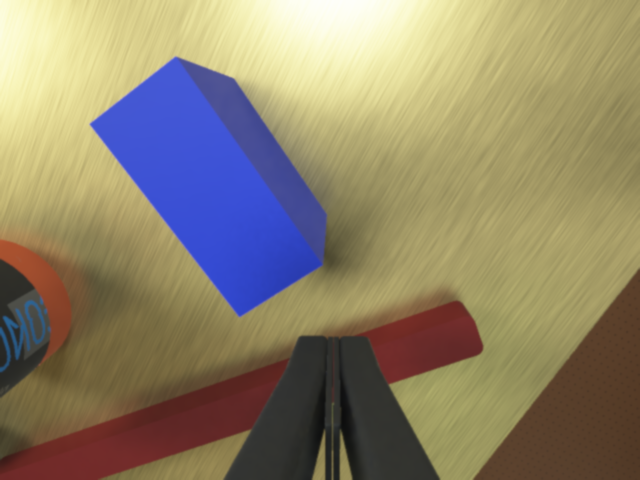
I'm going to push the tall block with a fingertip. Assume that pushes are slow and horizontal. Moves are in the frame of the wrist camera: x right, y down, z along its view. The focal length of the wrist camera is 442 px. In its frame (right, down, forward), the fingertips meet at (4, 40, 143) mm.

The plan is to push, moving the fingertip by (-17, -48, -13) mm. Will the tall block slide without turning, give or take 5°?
No

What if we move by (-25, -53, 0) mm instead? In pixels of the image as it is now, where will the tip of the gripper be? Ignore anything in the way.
(256, 201)

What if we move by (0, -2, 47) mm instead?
(329, 327)

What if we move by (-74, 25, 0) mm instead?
(105, 442)

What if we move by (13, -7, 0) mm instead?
(374, 343)
